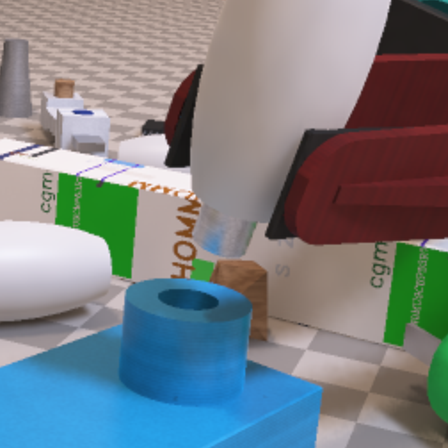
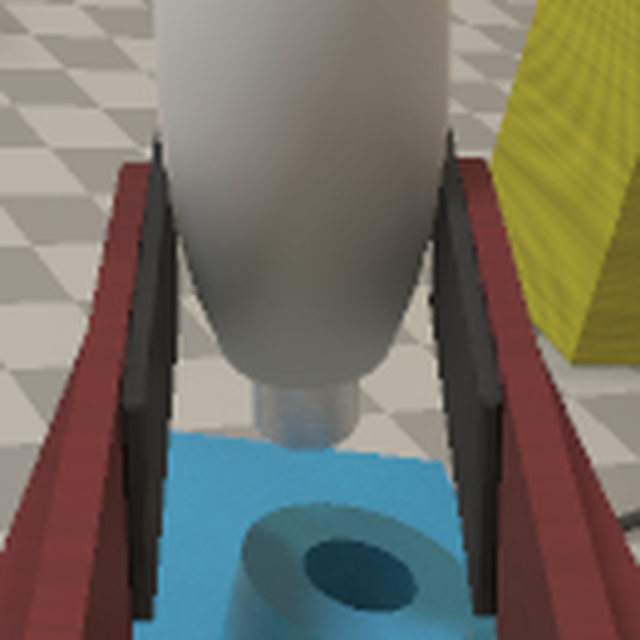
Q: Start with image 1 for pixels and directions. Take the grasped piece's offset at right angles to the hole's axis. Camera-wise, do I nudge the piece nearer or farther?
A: farther

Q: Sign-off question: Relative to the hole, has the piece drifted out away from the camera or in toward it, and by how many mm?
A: In toward the camera, 8 mm

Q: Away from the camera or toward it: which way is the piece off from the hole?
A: toward

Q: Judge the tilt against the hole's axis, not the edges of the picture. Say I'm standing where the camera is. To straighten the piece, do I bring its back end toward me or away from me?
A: Away

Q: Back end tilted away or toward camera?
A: toward

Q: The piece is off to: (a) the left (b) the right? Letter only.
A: b

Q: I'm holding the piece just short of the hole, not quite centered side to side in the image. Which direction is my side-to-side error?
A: Rightward.

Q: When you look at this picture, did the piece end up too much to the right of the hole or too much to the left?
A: right

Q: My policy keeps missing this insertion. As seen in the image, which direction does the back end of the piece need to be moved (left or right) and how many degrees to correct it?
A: Left, 13 degrees

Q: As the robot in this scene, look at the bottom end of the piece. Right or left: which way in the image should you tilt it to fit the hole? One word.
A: right
